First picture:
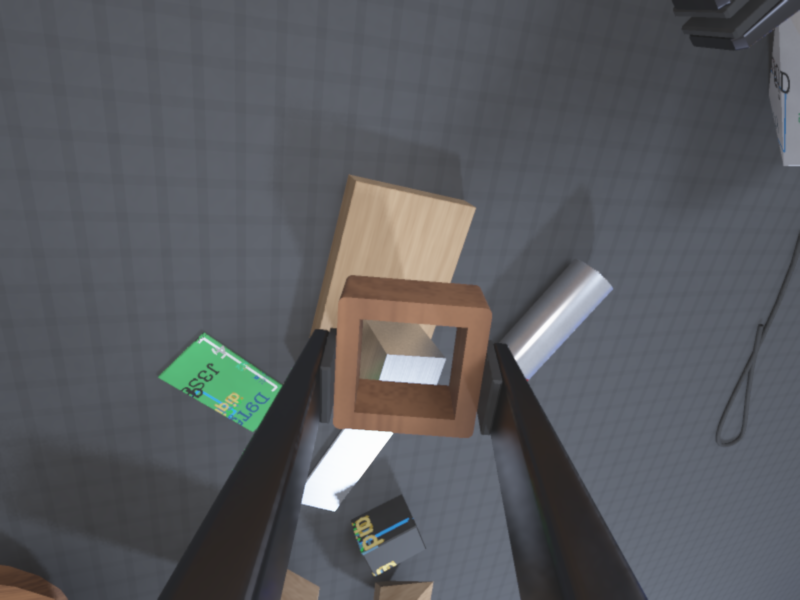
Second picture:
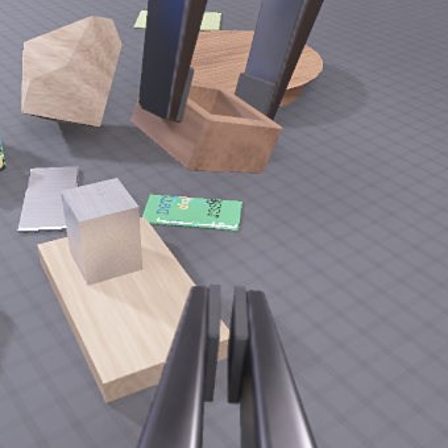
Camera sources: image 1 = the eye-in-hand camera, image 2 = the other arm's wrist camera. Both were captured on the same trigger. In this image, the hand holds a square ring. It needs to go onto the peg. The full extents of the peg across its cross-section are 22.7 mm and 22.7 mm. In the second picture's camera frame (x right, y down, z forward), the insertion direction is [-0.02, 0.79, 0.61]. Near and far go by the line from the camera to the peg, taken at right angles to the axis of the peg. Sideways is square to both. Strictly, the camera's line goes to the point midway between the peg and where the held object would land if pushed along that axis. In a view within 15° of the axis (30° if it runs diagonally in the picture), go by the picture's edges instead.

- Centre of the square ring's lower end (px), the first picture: [408, 341]
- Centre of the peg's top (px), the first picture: [408, 384]
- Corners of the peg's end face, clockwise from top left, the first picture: [387, 354], [446, 358], [427, 411], [369, 410]
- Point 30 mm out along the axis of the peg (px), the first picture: [444, 441]
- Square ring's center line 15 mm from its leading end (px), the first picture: [409, 369]
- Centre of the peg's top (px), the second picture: [99, 198]
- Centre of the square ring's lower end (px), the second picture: [197, 147]
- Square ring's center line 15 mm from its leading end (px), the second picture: [214, 103]
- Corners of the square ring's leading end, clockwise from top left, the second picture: [128, 120], [204, 128], [264, 173], [188, 171]
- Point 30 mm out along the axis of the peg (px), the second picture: [91, 125]
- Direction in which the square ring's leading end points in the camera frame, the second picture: [-0.35, 0.82, 0.44]
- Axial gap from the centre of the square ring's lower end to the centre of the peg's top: 32.6 mm
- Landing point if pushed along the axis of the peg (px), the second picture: [196, 230]
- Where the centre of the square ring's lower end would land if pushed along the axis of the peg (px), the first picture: [369, 287]
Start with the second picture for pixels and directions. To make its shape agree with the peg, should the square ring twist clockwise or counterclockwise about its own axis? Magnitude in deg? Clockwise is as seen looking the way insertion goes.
Clockwise, 11°
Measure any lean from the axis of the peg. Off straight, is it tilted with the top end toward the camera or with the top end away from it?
Top away
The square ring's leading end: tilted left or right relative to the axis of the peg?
Left
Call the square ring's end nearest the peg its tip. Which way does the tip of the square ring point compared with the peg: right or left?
Left
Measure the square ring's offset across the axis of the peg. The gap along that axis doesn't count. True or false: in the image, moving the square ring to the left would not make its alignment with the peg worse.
True
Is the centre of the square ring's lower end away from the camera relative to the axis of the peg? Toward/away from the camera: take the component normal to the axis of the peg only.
No
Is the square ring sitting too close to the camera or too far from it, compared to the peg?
Too close
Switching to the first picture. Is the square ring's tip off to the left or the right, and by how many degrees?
The right, 14°
